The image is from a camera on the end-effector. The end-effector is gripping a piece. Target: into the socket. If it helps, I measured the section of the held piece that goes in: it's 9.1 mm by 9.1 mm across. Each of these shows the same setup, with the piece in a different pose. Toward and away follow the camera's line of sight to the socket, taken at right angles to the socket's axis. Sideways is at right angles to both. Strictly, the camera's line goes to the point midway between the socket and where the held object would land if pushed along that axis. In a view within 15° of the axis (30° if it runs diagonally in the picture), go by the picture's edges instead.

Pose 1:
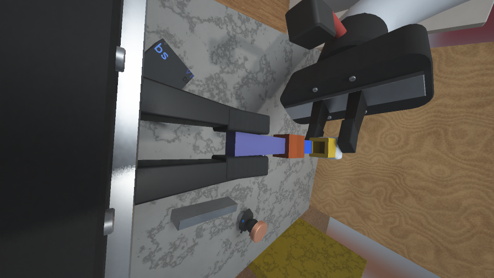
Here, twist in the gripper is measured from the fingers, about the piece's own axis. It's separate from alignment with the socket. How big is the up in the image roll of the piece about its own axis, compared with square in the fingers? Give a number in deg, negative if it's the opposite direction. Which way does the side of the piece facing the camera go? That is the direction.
0
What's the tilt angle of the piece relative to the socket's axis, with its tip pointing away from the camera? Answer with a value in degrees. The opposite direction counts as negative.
0
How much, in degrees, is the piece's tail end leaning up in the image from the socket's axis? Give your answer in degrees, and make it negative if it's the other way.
0
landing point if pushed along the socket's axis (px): (318, 147)
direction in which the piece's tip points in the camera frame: [0.78, 0.05, 0.63]

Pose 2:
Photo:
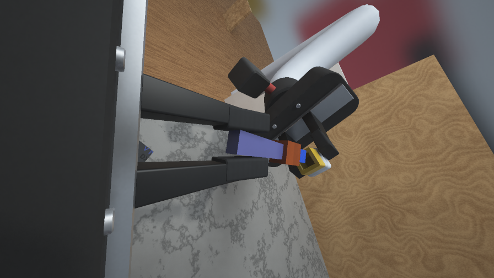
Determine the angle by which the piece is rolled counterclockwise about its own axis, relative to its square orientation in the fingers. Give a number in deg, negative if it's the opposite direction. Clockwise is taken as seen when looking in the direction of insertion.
0
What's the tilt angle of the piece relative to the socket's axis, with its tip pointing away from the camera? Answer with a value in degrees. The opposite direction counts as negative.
-3
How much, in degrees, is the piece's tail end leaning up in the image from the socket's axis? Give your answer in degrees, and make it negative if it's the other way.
1
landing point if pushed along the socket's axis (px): (302, 156)
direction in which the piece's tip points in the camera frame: [0.71, 0.18, 0.69]

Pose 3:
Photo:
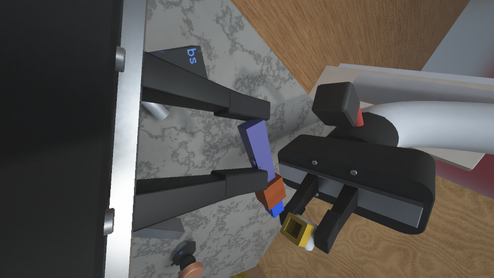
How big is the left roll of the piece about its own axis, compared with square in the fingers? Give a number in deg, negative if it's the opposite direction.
28
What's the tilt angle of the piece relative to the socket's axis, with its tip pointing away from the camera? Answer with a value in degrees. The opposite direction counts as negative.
8
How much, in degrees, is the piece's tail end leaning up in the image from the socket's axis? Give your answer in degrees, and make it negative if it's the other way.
30
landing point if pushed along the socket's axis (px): (286, 215)
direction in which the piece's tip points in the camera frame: [0.26, 0.85, 0.45]

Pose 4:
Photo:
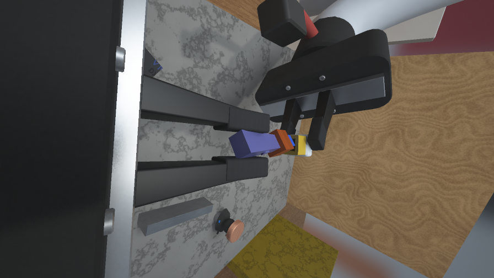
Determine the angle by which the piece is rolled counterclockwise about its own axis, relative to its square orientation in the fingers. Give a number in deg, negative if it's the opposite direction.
27
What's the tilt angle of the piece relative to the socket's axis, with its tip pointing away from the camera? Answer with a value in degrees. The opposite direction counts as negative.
11
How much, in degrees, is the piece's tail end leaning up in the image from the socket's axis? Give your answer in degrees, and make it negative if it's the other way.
-2
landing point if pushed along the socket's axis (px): (289, 142)
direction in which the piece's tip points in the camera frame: [0.54, 0.00, 0.84]

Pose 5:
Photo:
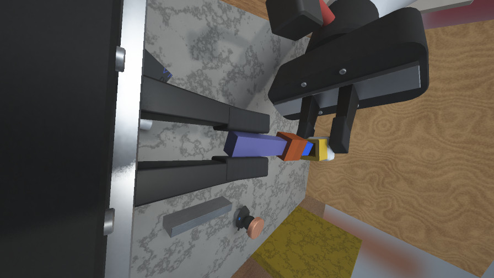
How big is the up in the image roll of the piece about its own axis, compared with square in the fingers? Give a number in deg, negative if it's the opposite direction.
-24
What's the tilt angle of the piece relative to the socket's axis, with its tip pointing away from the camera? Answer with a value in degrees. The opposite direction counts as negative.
-1
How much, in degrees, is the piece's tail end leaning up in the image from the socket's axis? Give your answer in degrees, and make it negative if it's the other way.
5
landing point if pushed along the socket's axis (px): (308, 146)
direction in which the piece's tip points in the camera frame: [0.78, 0.05, 0.63]

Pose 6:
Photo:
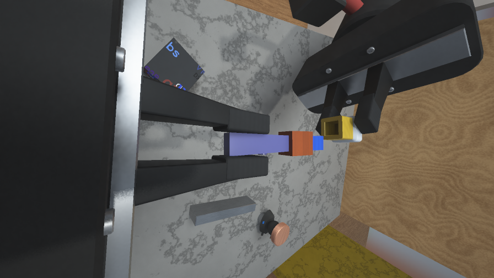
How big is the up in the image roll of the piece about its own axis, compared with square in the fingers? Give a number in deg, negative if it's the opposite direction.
0
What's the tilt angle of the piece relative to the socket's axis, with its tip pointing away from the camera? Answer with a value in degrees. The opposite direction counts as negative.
-3
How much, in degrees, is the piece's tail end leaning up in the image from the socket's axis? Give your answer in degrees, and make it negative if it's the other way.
-3
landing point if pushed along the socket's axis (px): (328, 143)
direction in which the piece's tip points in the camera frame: [0.89, 0.00, 0.46]

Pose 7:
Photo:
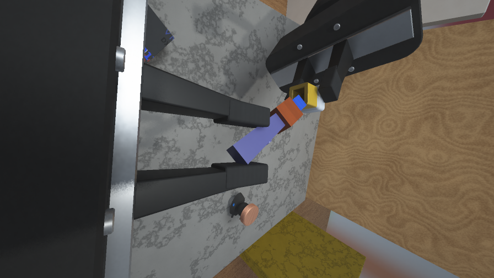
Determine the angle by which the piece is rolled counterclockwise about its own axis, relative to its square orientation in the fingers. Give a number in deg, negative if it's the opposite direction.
23
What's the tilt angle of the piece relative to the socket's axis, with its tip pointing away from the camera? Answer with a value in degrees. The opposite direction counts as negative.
20
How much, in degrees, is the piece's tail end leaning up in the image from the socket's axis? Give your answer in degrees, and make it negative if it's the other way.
-29
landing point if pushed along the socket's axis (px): (300, 103)
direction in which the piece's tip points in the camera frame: [0.63, -0.52, 0.57]
